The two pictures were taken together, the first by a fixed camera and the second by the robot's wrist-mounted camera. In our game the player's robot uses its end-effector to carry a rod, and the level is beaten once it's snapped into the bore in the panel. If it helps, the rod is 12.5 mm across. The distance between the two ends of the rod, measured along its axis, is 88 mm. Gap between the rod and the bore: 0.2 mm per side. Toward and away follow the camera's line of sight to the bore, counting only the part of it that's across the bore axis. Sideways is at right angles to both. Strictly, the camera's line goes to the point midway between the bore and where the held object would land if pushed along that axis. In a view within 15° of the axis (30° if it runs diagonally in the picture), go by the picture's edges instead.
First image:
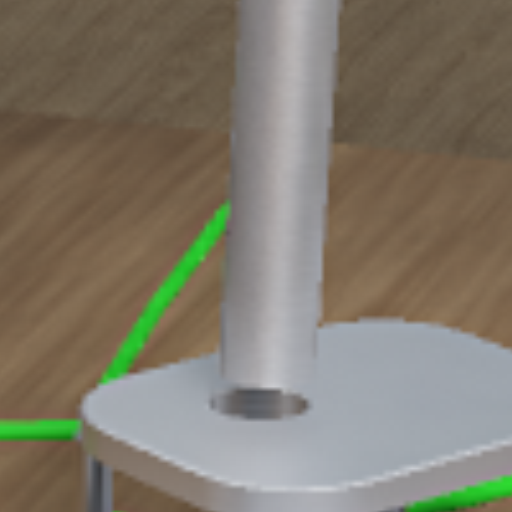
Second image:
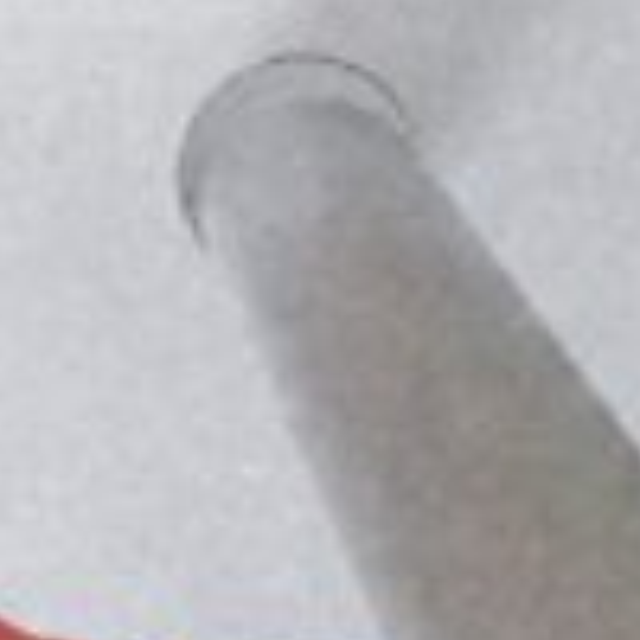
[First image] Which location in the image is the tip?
(266, 373)
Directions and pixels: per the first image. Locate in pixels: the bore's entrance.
(258, 401)
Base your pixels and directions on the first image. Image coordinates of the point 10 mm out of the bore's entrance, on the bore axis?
(260, 327)
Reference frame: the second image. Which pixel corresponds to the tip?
(314, 209)
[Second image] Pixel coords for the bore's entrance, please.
(300, 174)
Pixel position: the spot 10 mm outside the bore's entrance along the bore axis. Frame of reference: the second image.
(321, 227)
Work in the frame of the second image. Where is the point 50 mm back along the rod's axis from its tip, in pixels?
(541, 592)
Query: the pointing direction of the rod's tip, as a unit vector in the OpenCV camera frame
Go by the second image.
[-0.13, -0.20, 0.97]
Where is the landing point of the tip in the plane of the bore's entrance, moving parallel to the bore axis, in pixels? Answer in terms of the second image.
(306, 188)
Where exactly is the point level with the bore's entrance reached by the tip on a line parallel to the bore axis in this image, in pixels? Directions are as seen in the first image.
(265, 402)
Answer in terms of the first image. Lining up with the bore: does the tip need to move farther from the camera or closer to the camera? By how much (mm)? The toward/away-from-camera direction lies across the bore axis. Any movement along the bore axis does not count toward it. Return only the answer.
farther, 0.3 mm
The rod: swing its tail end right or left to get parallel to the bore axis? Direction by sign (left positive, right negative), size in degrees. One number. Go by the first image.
2
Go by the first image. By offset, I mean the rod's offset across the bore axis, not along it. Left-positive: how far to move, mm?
0.9 mm
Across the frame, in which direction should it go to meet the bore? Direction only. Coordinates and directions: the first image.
left
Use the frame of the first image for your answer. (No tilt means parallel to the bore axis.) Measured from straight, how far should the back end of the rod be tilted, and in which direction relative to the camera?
2°, toward the camera
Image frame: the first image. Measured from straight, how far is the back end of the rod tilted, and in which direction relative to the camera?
2°, away from the camera
